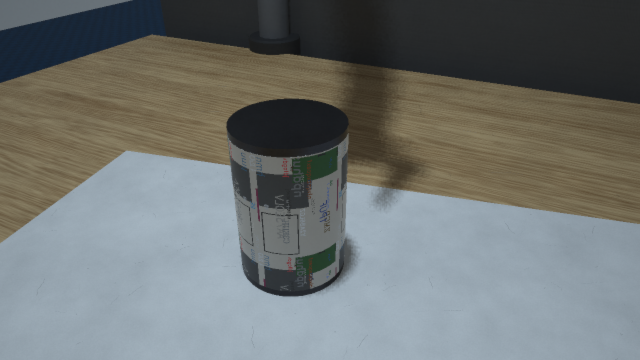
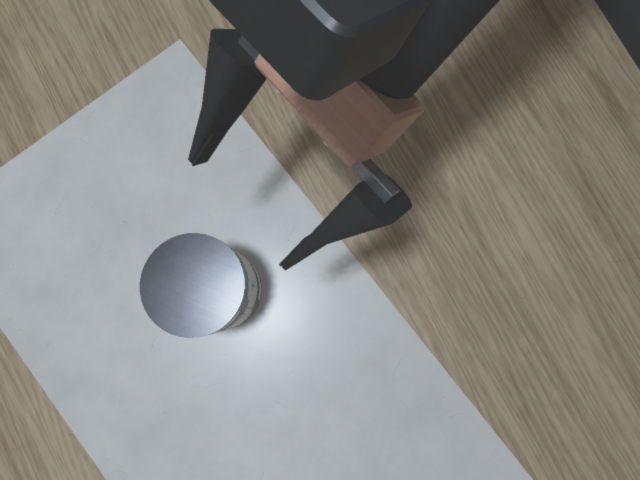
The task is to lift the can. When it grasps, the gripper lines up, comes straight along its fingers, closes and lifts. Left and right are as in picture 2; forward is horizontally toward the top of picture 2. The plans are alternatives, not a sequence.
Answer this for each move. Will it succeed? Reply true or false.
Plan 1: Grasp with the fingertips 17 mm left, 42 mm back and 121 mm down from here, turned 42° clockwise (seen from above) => false
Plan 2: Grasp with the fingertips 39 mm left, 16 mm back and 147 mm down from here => false
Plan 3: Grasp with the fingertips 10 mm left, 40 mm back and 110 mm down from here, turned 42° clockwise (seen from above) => false
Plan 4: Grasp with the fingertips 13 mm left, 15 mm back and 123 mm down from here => false
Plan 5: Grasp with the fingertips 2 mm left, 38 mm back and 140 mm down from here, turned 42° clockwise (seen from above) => false
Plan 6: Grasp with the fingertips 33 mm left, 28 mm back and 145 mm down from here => true
